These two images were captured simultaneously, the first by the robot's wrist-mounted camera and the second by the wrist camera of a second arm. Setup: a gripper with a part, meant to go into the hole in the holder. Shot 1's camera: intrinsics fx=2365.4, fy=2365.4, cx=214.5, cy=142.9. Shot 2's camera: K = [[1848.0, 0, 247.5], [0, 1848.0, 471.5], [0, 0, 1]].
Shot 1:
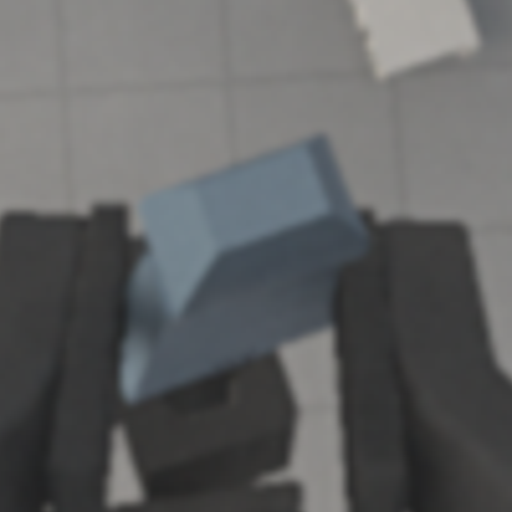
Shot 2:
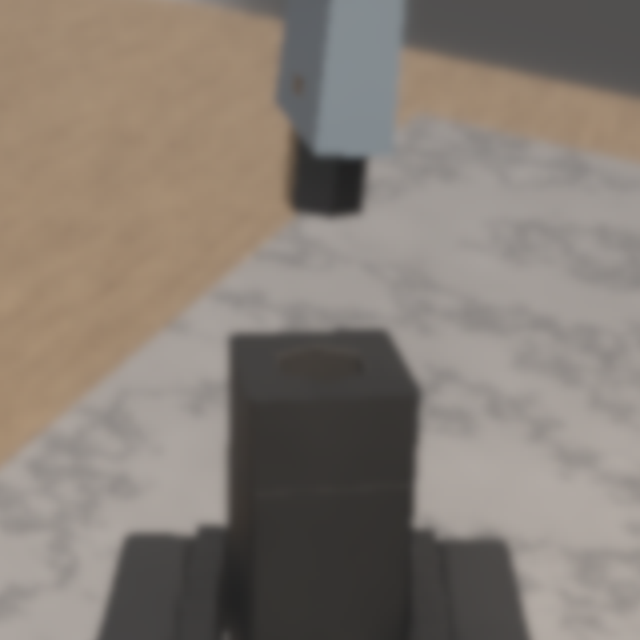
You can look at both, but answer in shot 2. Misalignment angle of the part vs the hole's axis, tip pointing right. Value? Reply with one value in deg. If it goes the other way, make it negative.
-4.1
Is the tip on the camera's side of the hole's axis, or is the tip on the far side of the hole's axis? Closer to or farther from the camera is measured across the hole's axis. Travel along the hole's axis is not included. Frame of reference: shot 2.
far side
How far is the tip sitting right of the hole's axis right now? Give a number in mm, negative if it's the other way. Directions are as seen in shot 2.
0
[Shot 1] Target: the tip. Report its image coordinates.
(216, 338)
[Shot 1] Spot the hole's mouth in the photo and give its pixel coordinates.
(195, 372)
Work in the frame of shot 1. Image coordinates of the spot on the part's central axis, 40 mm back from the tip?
(251, 231)
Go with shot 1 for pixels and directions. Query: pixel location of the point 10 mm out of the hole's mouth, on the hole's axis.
(192, 344)
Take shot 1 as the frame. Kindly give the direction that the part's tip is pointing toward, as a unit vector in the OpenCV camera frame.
[-0.04, 0.20, 0.98]
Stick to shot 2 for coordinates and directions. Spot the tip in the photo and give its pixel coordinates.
(322, 208)
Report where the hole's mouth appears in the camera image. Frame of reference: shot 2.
(321, 362)
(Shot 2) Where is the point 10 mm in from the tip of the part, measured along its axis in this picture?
(339, 41)
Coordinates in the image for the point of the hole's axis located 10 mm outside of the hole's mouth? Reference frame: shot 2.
(326, 206)
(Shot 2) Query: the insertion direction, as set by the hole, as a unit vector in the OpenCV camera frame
[-0.01, 0.90, 0.43]
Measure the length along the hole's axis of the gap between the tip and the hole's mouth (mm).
9 mm
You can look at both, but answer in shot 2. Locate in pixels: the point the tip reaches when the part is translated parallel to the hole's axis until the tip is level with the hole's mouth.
(318, 353)
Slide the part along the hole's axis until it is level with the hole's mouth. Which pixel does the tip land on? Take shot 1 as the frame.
(217, 365)
